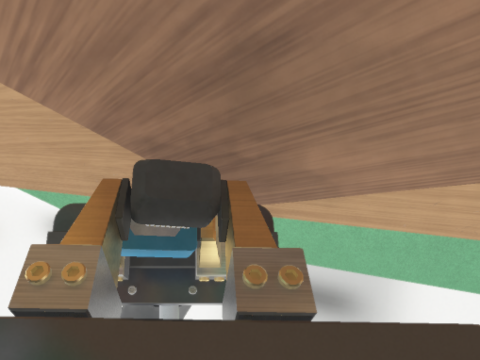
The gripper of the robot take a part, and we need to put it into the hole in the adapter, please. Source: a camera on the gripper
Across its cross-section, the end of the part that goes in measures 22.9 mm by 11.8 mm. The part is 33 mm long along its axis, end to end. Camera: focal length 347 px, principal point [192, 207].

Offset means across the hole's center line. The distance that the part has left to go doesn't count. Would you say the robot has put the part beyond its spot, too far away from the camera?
Yes

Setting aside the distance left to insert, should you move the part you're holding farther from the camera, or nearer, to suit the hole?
Nearer

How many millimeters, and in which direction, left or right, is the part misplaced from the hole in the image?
4 mm, right

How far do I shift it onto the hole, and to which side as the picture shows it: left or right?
4 mm to the left

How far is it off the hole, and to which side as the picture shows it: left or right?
4 mm to the right
